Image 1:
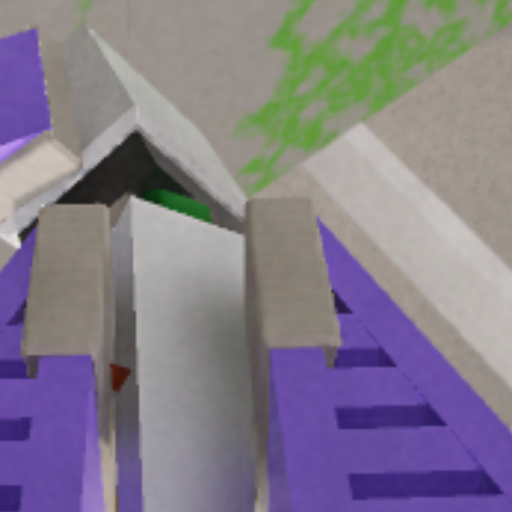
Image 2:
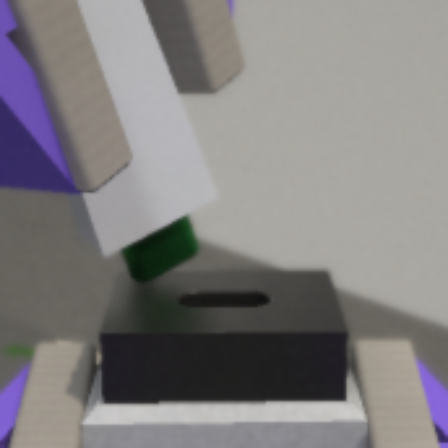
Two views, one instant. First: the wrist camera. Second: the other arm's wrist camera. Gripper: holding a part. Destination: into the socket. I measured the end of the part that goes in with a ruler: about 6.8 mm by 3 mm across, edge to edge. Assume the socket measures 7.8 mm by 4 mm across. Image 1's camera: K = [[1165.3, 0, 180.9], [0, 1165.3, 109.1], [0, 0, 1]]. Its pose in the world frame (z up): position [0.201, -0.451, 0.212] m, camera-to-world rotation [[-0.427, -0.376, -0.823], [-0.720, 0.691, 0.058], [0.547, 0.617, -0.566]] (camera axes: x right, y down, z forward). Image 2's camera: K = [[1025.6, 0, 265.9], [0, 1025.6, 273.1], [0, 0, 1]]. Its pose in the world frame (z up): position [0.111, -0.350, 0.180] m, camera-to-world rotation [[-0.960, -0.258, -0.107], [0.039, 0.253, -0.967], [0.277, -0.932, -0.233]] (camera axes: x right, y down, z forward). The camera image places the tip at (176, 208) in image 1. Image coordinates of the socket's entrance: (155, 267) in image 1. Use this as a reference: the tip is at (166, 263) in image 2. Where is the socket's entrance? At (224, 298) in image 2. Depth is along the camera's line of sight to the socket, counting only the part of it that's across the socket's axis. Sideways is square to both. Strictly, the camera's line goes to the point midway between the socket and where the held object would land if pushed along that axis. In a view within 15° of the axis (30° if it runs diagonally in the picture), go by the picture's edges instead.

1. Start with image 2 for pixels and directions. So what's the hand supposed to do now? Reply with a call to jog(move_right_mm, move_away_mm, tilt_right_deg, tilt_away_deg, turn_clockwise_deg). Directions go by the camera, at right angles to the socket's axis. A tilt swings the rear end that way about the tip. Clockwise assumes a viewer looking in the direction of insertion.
jog(5.0, -6.2, 16, 13, 28)
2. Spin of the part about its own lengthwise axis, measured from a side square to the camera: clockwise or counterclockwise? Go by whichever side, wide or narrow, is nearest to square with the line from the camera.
Counterclockwise
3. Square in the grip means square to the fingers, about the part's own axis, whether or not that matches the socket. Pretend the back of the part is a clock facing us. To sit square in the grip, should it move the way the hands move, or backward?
It should move backward, 25°.
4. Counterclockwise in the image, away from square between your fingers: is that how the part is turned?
No
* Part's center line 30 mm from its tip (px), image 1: (184, 458)
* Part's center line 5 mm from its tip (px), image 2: (148, 215)
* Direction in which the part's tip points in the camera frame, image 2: [0.25, 0.82, 0.52]
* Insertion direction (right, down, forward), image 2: [-0.01, 0.95, 0.32]
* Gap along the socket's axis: 1 mm
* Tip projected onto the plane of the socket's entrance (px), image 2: (166, 276)
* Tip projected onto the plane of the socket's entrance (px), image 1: (172, 200)
